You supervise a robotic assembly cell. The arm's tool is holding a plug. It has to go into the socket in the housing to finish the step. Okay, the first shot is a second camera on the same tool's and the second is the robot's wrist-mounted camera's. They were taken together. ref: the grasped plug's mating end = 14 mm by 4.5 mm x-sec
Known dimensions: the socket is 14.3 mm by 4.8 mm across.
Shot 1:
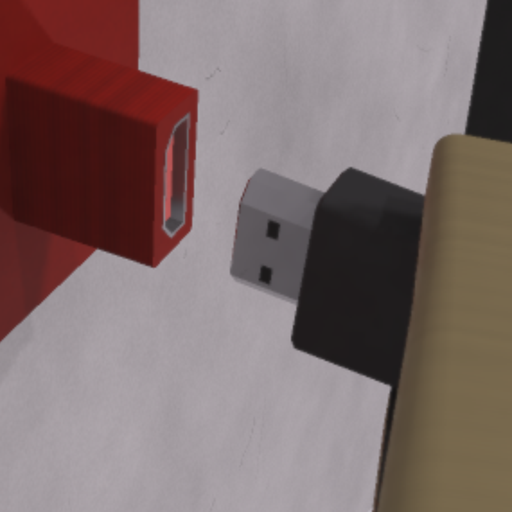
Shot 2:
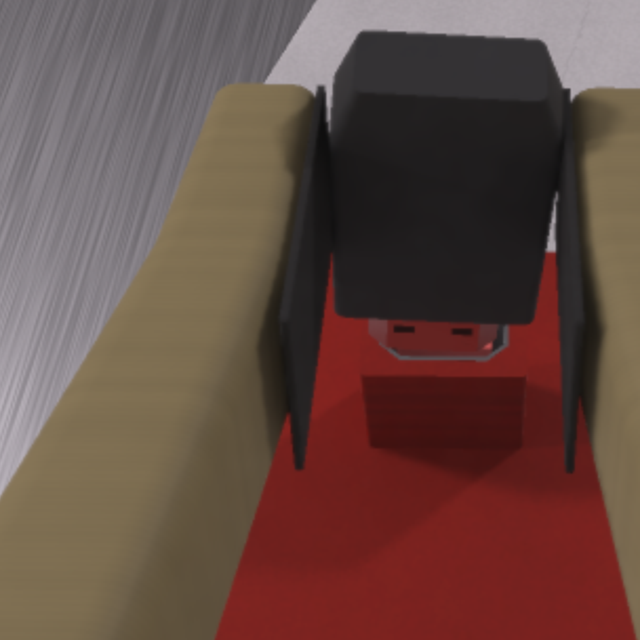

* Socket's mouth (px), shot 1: (175, 180)
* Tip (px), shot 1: (242, 228)
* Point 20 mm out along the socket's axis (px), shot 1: (335, 233)
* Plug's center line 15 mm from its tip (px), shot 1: (367, 277)
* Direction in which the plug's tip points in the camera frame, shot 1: [-0.93, -0.36, 0.04]
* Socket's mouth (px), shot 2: (443, 339)
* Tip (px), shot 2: (432, 333)
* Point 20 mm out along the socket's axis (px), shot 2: (440, 241)
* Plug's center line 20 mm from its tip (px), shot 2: (439, 226)
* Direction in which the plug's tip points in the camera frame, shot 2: [-0.07, 0.56, 0.82]
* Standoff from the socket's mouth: 11.2 mm
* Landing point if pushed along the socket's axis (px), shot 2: (434, 384)
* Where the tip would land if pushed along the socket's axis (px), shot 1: (149, 197)

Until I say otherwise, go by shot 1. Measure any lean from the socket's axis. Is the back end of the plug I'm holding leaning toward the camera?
No.

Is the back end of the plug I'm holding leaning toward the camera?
No.

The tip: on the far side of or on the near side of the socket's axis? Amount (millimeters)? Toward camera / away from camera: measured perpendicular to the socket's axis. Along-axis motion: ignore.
Near side, 5.6 mm

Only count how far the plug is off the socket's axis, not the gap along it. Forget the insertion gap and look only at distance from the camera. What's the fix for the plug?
Move it away from the camera.

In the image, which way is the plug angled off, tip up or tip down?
Tip up

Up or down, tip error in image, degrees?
Up 2.6°

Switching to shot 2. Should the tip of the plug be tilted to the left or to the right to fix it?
The tip should be tilted to the right.

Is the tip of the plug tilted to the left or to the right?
The tip is tilted to the left.
